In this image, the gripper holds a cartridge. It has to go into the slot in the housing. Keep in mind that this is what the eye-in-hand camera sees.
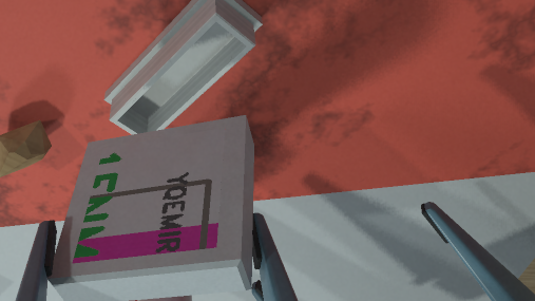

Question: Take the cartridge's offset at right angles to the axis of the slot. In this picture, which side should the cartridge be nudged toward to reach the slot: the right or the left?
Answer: It should be nudged toward the right.
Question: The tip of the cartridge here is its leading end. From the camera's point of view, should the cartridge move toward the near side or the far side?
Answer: Toward the near side.
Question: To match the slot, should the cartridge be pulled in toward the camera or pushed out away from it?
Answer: Pulled in
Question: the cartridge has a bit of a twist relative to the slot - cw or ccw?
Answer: cw
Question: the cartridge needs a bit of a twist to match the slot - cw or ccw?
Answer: ccw
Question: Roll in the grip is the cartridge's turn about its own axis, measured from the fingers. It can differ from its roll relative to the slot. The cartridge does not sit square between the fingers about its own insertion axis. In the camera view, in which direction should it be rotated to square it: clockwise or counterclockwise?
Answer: Clockwise
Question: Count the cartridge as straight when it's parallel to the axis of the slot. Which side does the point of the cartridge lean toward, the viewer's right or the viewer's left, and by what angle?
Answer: The viewer's right, 5°
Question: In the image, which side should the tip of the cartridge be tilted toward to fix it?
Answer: Left
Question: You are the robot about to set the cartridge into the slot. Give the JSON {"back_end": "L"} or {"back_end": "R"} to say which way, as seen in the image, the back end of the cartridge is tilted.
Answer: {"back_end": "L"}
